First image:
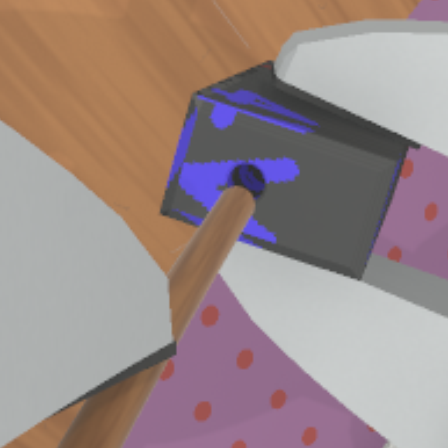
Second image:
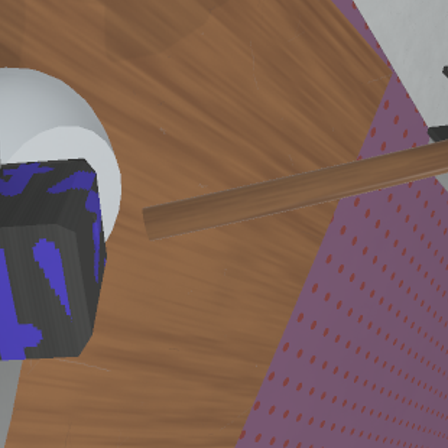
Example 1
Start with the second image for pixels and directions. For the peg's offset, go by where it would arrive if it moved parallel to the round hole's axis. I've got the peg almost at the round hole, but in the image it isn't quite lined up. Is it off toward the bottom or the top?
top

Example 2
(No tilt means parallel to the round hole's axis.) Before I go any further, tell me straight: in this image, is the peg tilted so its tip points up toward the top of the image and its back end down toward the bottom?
No

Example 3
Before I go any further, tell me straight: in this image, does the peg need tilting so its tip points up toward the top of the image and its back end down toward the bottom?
Yes

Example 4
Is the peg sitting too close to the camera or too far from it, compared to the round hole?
Too close

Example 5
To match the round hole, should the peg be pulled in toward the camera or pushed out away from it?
Pushed out

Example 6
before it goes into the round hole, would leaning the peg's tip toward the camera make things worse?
no

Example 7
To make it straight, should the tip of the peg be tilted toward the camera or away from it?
The tip should be tilted 4° toward the camera.
